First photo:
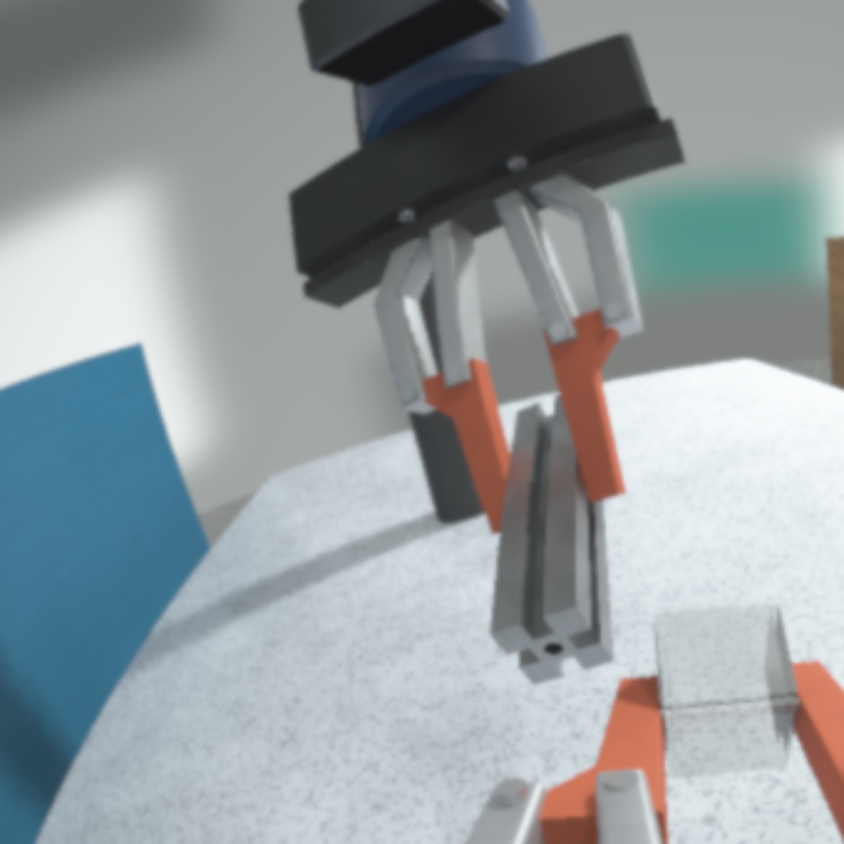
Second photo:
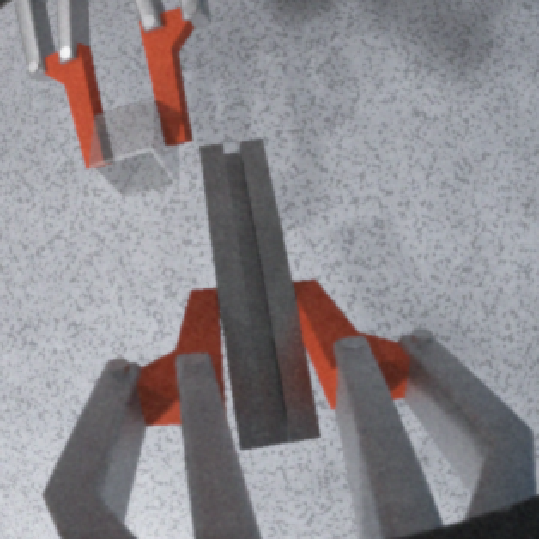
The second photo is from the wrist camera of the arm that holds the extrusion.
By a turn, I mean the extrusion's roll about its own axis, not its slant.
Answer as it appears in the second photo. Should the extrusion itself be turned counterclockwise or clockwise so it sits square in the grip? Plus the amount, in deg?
0 degrees
